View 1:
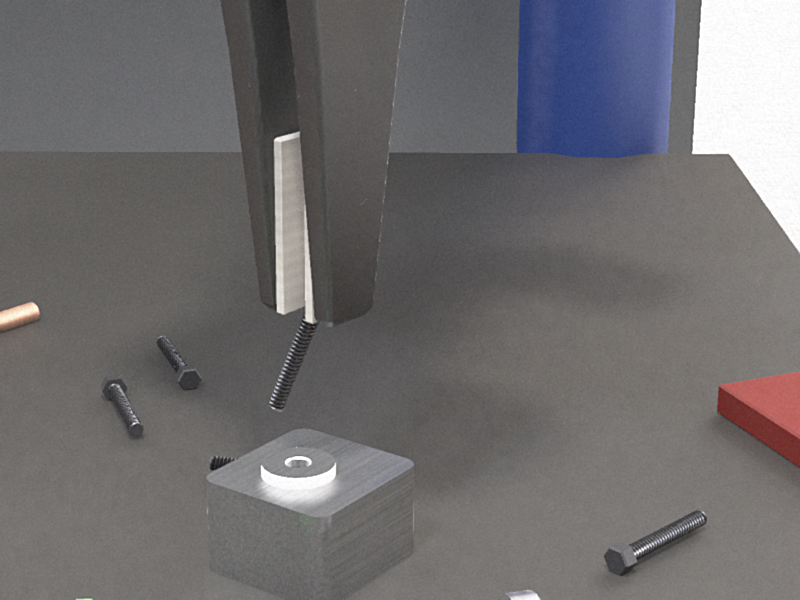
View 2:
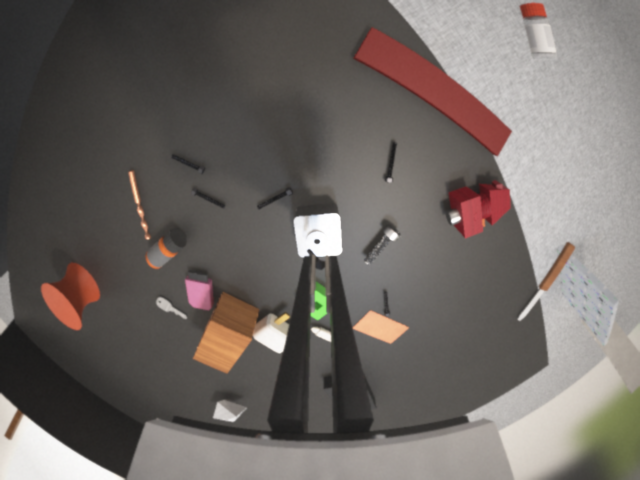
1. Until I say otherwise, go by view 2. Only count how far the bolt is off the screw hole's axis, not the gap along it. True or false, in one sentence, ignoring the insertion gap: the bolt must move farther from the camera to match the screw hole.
False, it must not move farther from the camera.
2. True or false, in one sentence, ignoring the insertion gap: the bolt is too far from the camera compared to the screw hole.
True, it is too far from the camera.
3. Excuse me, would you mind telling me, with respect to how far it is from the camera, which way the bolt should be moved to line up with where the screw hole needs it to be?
Nearer the camera
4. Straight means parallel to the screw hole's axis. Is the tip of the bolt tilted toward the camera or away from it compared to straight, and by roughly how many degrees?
Away from the camera, 15°
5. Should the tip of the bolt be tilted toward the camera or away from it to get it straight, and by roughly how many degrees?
Toward the camera, 15°
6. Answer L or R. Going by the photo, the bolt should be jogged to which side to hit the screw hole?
R
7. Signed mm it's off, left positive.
6 mm
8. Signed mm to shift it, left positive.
-6 mm
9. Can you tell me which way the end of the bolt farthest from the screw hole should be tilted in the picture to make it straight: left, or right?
Left
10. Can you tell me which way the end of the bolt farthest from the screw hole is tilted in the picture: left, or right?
Right
